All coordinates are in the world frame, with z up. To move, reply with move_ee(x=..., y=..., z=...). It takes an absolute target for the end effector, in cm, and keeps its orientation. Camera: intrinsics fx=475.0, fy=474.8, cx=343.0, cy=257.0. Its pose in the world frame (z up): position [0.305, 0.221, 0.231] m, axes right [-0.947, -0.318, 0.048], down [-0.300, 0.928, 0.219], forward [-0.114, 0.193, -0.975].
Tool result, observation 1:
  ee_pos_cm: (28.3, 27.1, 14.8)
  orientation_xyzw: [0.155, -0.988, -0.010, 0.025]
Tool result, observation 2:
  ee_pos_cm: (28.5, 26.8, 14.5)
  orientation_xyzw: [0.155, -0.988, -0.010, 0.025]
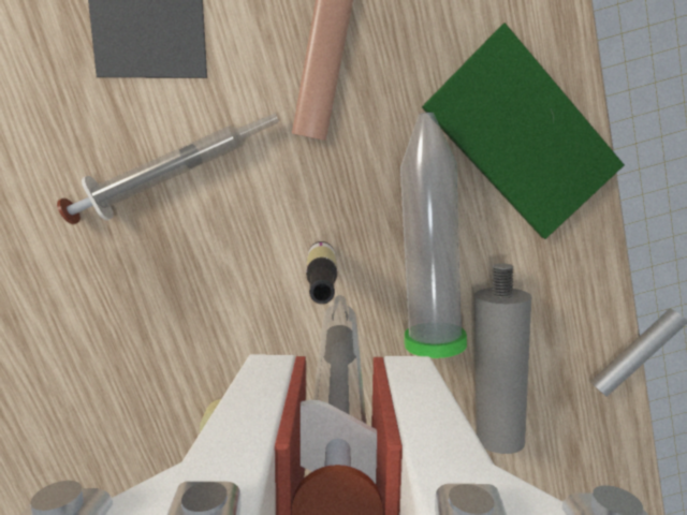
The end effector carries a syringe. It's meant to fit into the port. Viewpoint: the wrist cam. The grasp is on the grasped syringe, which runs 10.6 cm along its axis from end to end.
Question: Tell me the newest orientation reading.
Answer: [0.155, -0.988, -0.010, 0.025]

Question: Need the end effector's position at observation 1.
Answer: (28.3, 27.1, 14.8)
